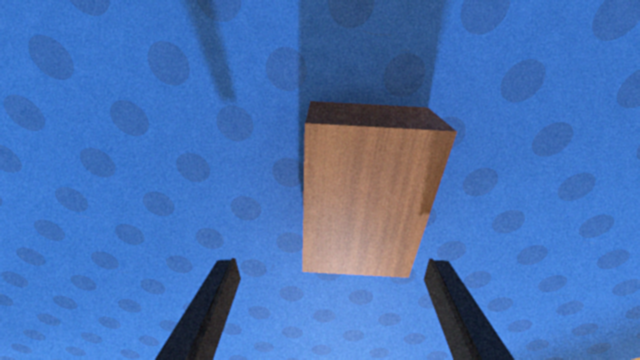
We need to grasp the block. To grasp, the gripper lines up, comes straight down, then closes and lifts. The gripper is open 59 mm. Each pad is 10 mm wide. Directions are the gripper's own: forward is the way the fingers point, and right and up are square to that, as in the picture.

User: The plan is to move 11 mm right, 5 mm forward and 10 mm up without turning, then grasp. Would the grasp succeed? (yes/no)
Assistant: no

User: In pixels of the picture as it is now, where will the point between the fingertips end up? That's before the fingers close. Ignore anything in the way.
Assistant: (366, 234)
